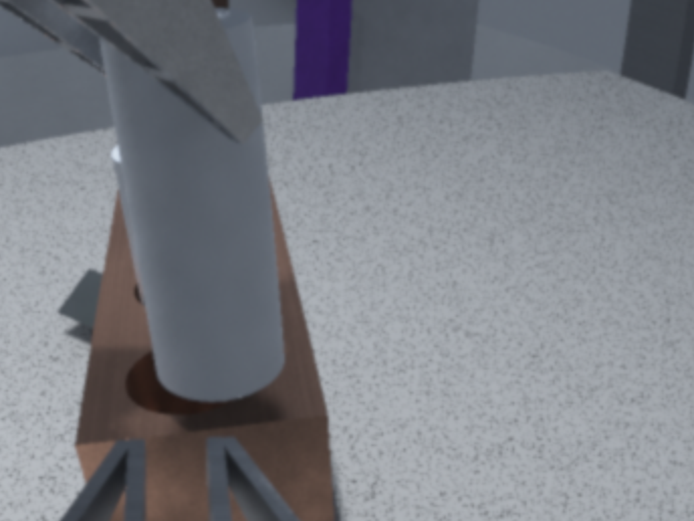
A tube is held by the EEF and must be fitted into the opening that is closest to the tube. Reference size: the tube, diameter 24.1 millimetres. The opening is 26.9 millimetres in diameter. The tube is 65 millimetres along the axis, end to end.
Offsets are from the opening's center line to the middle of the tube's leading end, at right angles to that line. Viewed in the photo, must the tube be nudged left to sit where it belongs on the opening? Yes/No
Yes

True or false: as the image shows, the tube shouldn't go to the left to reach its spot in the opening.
False

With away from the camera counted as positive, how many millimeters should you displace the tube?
9.5 mm

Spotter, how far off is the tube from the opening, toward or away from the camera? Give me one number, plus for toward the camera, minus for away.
+9.5 mm
